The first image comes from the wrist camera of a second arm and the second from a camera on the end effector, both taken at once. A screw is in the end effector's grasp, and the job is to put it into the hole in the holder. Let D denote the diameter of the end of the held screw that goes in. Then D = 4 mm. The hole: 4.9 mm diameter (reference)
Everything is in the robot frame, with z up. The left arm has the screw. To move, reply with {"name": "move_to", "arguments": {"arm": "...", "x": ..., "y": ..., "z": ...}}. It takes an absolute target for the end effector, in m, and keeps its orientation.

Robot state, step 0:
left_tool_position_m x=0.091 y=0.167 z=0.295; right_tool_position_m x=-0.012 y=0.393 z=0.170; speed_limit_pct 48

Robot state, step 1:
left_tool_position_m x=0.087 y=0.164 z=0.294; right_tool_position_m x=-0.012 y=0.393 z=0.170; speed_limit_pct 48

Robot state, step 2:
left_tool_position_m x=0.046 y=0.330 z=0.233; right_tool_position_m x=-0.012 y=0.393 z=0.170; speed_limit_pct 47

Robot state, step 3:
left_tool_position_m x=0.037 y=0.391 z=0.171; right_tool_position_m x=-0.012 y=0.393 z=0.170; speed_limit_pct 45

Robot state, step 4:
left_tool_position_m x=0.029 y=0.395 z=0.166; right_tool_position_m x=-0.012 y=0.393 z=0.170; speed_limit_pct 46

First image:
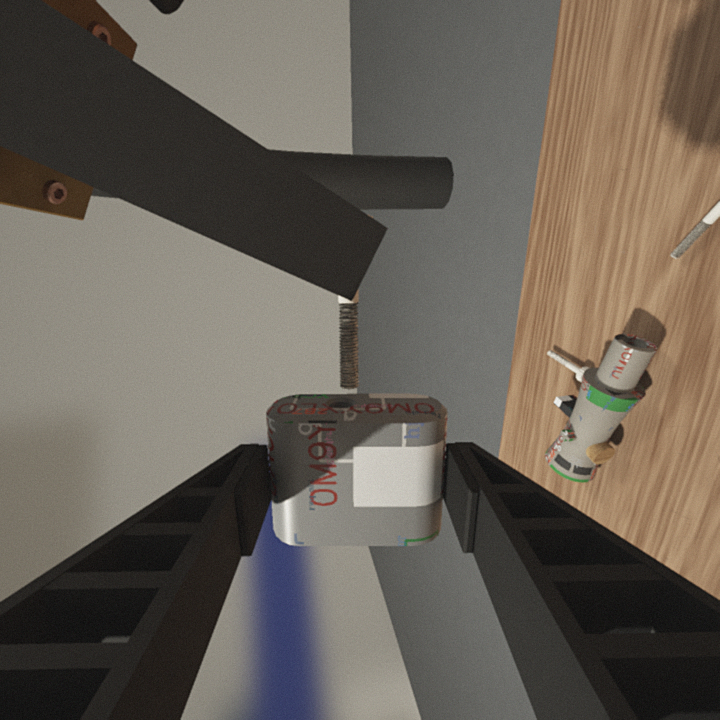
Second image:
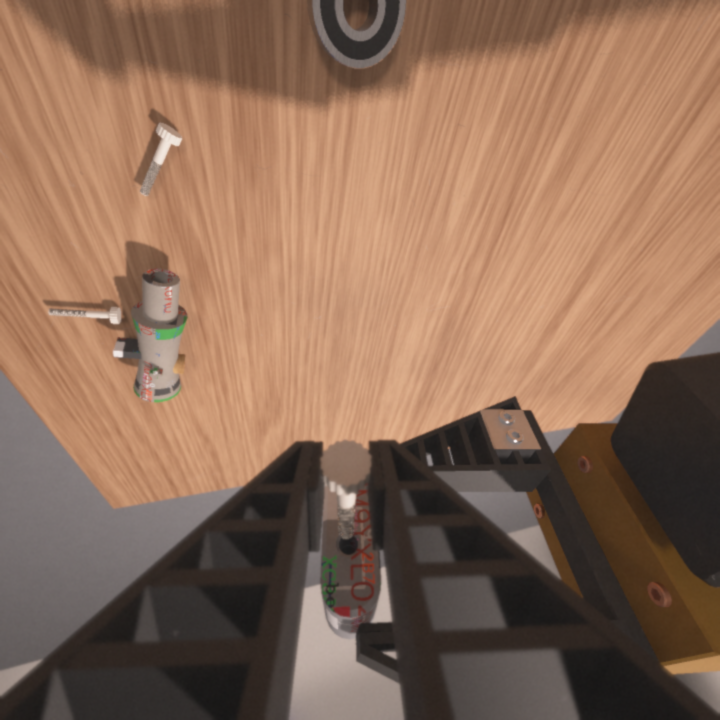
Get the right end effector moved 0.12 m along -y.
{"name": "move_to", "arguments": {"arm": "right", "x": -0.012, "y": 0.273, "z": 0.170}}
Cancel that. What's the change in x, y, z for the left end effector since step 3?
x=-0.008 y=0.004 z=-0.005
